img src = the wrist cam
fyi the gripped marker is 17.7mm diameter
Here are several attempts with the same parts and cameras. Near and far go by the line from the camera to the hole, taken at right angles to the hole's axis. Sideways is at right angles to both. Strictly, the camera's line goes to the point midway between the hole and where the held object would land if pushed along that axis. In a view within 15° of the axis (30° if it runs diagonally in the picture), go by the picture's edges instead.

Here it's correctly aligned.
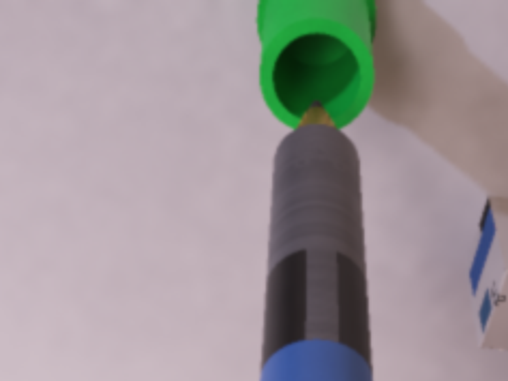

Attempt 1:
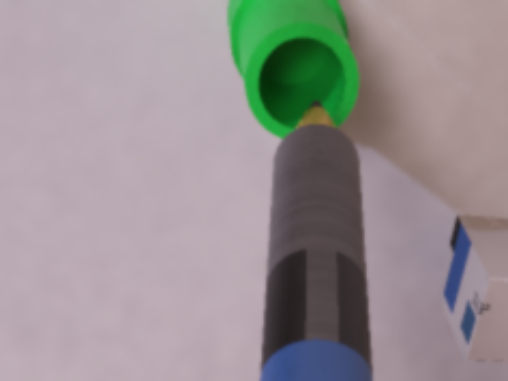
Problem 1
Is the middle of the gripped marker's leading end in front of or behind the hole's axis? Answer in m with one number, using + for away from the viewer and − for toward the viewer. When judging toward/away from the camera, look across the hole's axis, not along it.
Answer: 0.0006
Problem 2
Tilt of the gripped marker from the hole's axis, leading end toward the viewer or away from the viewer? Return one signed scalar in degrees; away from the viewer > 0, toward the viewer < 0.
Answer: -4
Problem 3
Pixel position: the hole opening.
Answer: (302,84)

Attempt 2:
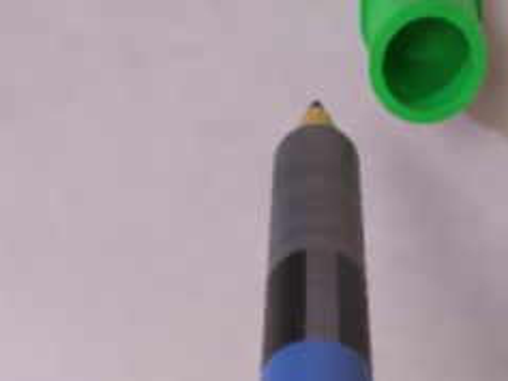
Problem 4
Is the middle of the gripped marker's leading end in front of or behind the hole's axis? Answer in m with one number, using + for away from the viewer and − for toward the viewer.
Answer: 0.0033
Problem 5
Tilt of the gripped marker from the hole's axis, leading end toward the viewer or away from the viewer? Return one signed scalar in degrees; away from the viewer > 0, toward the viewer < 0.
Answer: -3
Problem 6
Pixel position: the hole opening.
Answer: (427,65)

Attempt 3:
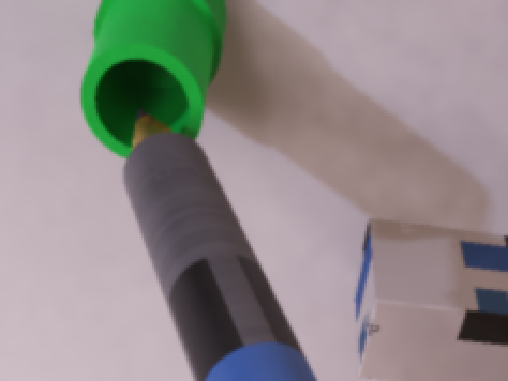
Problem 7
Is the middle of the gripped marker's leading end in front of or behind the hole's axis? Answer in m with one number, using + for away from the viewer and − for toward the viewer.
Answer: 0.0009
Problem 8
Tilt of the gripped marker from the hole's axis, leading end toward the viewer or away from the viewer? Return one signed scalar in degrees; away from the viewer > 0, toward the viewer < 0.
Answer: 6
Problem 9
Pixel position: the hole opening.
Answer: (142,106)

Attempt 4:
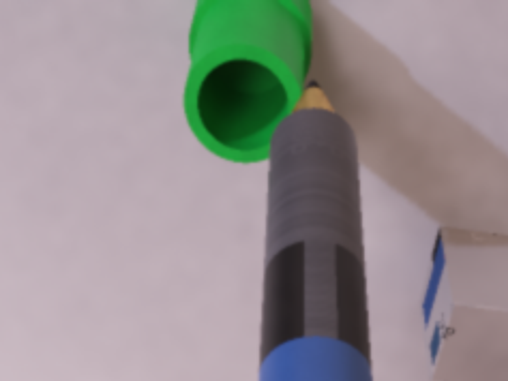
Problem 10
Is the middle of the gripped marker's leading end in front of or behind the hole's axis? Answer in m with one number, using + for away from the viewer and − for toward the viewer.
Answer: -0.0069
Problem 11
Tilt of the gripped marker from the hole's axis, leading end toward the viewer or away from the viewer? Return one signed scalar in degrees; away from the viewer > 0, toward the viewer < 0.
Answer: -4
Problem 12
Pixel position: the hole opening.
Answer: (243,106)

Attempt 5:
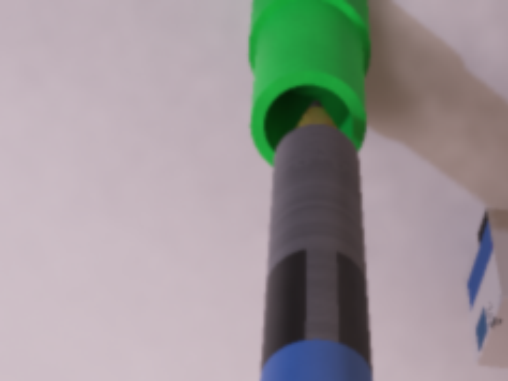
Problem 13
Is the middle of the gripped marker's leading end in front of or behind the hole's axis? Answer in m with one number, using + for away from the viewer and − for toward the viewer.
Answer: -0.0064
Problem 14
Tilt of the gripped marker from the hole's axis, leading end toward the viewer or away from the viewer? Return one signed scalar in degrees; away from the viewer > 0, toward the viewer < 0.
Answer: 5
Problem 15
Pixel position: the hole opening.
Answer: (308,127)

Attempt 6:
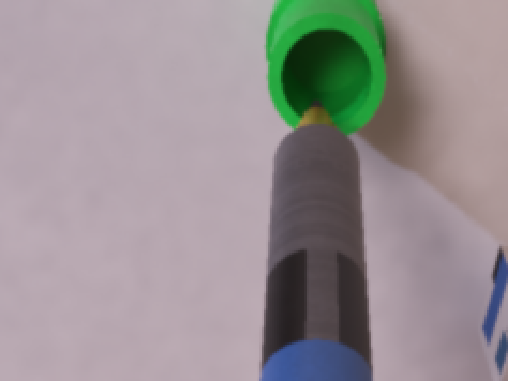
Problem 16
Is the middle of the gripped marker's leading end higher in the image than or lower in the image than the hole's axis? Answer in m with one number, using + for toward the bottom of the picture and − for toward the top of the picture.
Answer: 0.0039
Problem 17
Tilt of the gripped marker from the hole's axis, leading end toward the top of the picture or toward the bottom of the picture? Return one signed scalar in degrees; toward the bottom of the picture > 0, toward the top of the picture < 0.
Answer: -11
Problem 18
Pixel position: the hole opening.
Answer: (326,78)

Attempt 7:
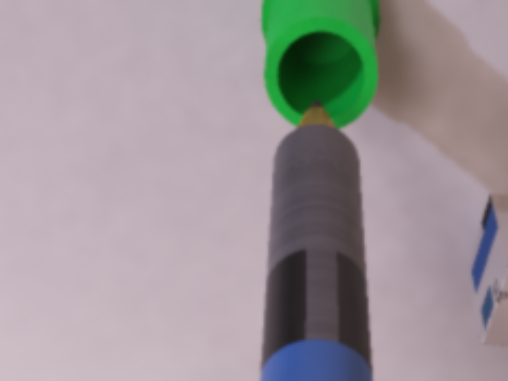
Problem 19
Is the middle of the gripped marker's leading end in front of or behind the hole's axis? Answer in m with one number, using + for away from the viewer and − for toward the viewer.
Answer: -0.0006
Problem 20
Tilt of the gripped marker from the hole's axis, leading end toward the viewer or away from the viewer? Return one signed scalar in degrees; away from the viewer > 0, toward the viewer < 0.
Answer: 0
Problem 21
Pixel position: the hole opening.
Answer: (320,77)
